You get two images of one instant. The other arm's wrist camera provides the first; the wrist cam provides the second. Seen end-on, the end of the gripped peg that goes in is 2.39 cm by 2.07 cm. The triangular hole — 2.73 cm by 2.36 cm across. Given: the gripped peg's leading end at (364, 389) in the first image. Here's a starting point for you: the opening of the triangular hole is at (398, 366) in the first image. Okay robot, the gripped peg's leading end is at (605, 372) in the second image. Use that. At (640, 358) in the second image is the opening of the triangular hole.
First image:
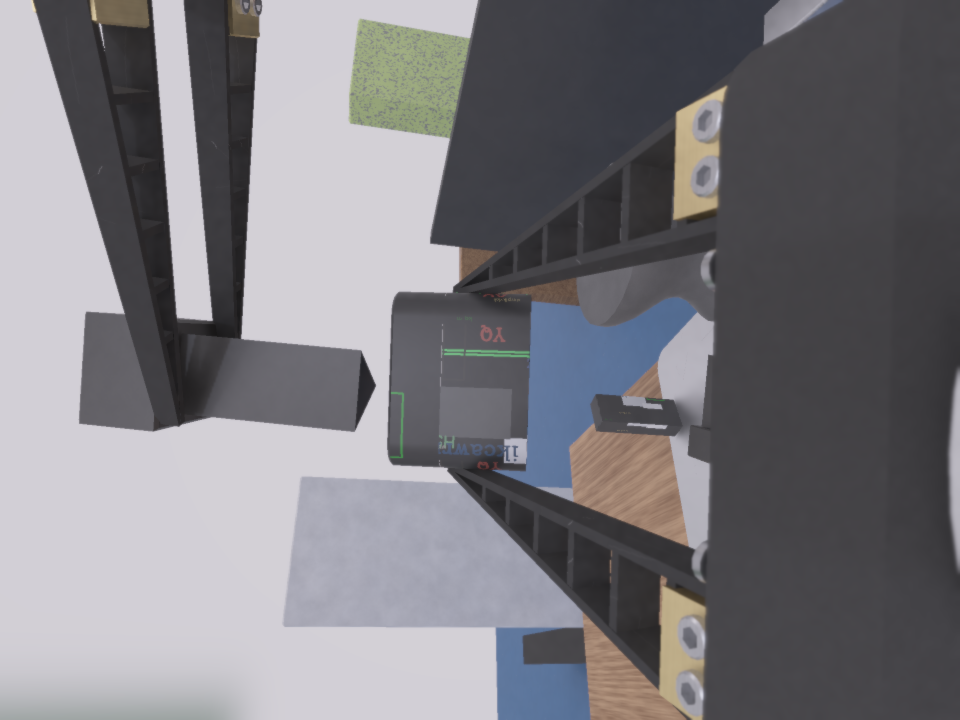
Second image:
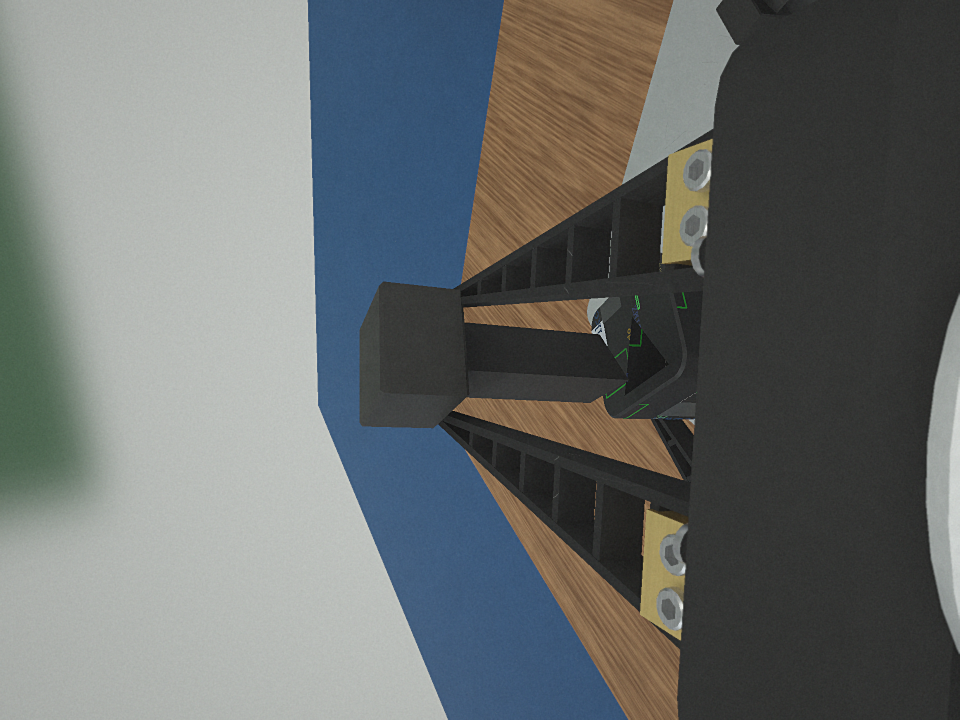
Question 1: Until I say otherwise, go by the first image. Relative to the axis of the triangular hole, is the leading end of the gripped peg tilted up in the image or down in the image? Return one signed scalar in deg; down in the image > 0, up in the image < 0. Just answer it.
3
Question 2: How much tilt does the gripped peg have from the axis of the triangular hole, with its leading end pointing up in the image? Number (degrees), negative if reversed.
-3
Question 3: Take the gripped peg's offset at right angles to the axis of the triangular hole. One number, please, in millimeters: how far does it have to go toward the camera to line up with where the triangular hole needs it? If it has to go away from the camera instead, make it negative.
-2.1 mm
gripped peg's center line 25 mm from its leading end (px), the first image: (284, 381)
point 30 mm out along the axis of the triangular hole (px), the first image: (302, 363)
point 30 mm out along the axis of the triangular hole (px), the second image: (557, 355)
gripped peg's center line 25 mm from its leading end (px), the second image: (537, 368)
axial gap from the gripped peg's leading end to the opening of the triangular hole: 9.7 mm
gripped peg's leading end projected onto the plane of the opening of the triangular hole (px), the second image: (631, 373)
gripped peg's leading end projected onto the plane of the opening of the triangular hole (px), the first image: (396, 390)
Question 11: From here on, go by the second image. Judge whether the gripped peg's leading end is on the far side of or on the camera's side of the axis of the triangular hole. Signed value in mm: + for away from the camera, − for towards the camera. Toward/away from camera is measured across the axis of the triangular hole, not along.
5.4
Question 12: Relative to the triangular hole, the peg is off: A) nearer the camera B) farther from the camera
B
